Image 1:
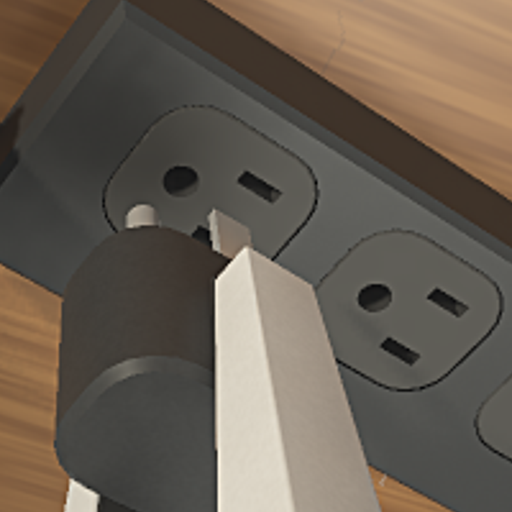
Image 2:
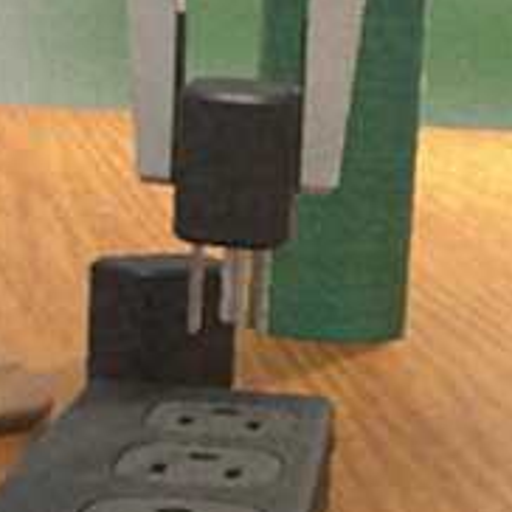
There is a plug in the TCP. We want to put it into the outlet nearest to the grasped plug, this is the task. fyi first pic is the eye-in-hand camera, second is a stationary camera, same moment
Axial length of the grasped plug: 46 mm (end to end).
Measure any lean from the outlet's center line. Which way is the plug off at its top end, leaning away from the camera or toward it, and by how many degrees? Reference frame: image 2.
Toward the camera, 3°
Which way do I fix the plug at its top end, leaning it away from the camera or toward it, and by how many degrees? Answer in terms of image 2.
Away from the camera, 3°
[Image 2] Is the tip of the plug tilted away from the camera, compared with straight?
Yes
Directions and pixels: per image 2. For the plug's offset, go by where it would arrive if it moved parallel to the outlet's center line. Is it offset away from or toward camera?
Away
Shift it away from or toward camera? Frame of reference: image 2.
Toward
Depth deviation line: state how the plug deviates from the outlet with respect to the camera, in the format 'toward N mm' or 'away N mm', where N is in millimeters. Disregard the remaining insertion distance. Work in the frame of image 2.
away 7 mm
